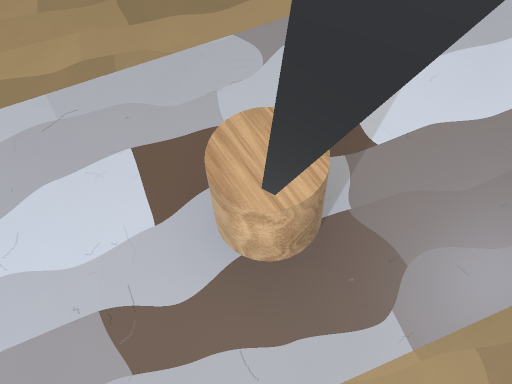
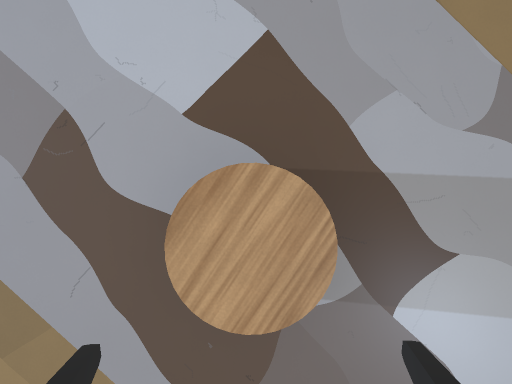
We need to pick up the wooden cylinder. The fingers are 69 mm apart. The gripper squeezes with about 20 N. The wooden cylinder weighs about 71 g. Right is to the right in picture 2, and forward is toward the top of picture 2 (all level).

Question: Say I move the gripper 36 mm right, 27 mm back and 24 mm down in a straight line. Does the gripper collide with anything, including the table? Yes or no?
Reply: No
